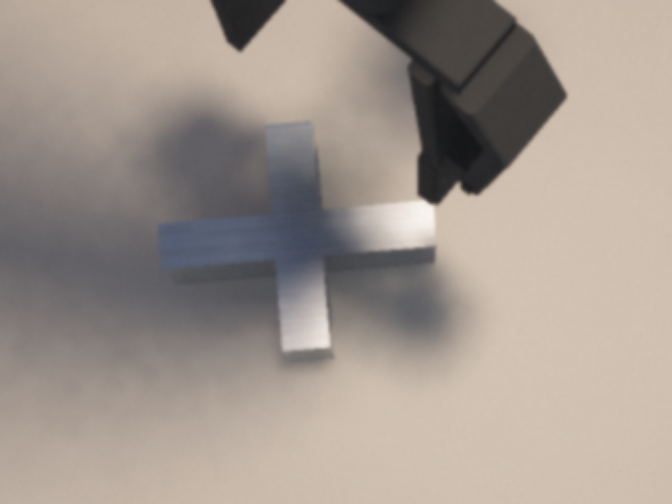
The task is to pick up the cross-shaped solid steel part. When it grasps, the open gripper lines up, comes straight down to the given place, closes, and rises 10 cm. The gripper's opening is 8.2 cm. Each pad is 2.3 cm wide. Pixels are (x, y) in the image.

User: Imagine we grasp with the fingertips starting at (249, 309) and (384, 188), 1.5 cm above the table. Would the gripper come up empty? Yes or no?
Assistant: No
